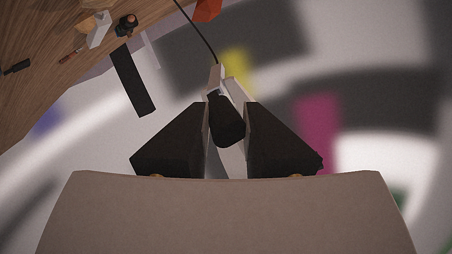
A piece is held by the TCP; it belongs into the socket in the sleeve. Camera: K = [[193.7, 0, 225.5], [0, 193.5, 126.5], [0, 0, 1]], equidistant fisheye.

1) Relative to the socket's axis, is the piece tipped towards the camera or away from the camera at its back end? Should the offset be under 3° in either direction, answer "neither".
towards

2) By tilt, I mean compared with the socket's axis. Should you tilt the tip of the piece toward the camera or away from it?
toward

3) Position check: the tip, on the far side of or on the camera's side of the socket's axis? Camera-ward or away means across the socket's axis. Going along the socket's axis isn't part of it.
camera's side

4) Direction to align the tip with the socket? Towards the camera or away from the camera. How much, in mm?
away, 3.1 mm

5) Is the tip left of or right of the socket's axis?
left

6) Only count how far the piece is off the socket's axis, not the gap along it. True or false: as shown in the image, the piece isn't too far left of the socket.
False

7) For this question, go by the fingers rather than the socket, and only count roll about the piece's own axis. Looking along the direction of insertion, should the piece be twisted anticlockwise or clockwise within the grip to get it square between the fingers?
clockwise

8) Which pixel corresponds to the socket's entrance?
x=215, y=92

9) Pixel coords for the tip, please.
x=212, y=94

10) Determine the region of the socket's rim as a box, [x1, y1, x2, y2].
[209, 88, 221, 96]

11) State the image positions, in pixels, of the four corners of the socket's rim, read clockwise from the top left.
x=209, y=92, x=218, y=88, x=221, y=93, x=212, y=96

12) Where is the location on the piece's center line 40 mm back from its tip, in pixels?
x=226, y=125

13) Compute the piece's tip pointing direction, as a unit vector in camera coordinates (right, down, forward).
[-0.23, -0.51, 0.83]

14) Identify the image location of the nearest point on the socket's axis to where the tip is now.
x=214, y=98

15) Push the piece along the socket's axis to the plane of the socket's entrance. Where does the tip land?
x=213, y=88
